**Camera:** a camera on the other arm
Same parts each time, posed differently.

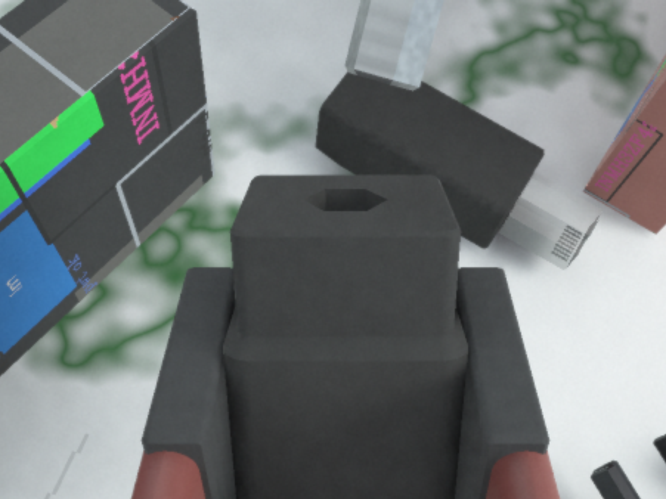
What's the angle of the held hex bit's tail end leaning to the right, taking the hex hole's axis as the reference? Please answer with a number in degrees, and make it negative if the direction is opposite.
15
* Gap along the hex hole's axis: 11 mm

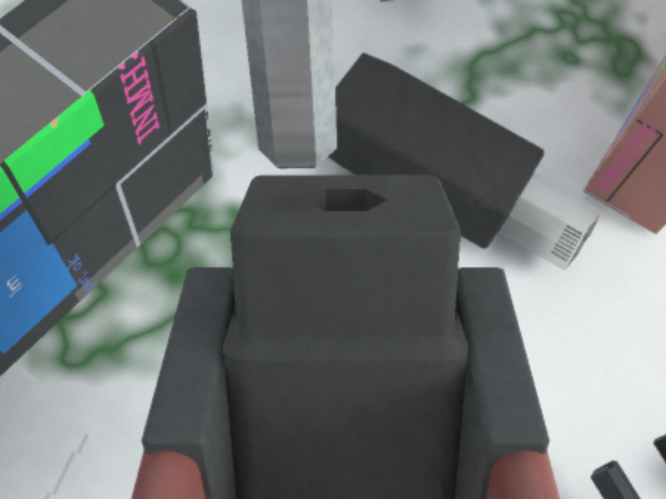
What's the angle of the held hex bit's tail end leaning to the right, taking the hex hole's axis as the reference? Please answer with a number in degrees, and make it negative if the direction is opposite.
-2
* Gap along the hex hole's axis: 4 mm

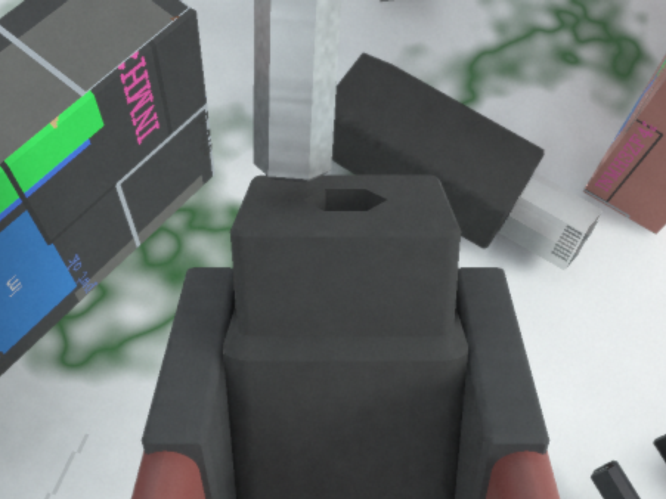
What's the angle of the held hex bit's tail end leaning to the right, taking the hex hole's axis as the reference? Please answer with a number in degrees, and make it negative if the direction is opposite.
4
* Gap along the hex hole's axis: 3 mm

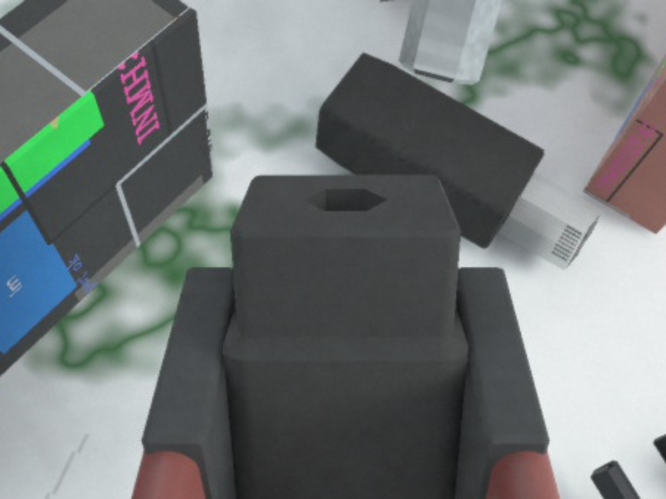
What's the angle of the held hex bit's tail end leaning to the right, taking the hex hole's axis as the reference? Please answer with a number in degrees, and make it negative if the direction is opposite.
12
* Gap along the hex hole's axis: 11 mm

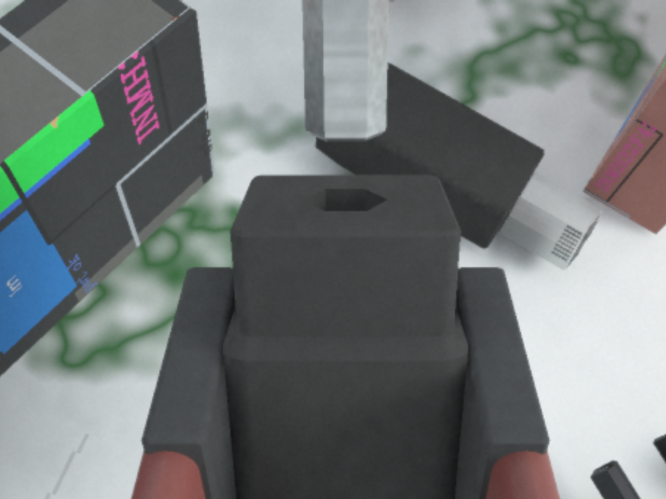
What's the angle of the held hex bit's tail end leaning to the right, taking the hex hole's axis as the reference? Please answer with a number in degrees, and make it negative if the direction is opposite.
0
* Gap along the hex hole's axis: 6 mm

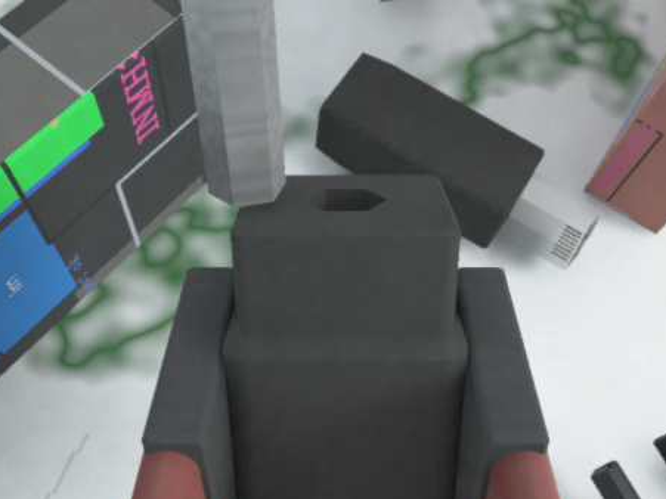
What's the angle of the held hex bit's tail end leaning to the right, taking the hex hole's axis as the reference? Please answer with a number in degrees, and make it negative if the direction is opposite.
-1
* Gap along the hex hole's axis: 1 mm
